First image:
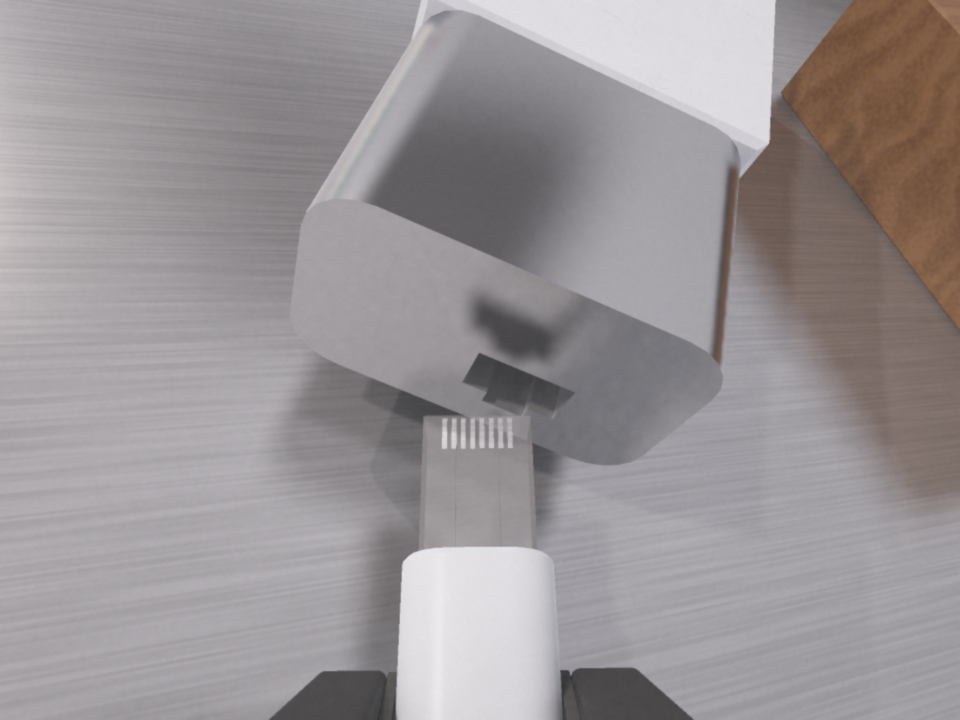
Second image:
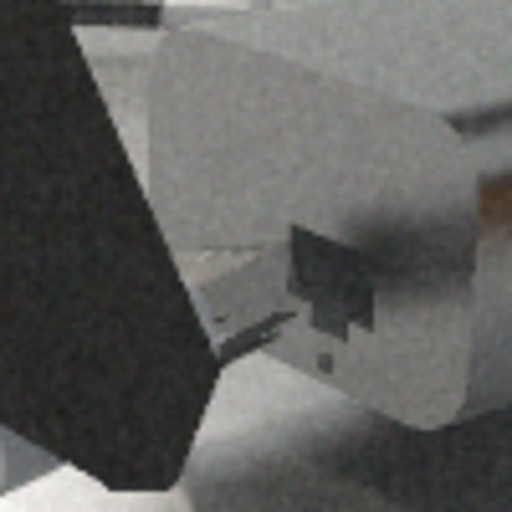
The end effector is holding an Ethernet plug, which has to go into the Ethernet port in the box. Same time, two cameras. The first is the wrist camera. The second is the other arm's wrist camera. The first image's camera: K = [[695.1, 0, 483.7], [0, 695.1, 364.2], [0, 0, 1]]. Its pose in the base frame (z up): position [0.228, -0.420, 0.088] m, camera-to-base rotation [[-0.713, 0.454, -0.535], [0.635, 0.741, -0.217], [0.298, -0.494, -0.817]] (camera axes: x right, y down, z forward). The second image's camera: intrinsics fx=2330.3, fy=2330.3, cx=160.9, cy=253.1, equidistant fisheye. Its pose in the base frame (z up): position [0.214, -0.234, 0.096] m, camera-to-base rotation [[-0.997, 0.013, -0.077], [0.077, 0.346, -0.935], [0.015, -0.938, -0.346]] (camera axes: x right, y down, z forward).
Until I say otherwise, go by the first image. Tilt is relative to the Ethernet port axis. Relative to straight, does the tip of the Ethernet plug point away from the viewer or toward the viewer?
toward
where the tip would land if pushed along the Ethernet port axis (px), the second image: (308, 263)
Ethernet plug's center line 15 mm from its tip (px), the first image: (478, 561)
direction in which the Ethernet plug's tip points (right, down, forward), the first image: [-0.01, -0.86, 0.50]
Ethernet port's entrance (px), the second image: (330, 276)
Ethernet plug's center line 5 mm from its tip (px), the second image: (216, 295)
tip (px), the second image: (247, 279)
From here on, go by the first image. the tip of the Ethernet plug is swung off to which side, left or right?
left
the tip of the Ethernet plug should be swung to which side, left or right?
right
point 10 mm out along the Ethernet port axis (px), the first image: (496, 459)
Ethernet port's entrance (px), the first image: (517, 387)
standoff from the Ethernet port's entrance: 7.3 mm
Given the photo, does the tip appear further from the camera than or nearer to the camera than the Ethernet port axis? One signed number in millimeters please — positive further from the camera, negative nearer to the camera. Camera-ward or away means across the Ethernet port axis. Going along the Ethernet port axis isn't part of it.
-0.9
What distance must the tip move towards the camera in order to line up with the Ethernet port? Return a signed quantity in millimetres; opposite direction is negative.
-0.9
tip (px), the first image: (477, 427)
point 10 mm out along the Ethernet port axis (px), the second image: (246, 299)
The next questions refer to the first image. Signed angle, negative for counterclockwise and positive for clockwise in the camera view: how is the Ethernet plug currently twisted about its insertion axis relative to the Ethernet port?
-17°
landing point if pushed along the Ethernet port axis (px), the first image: (493, 375)
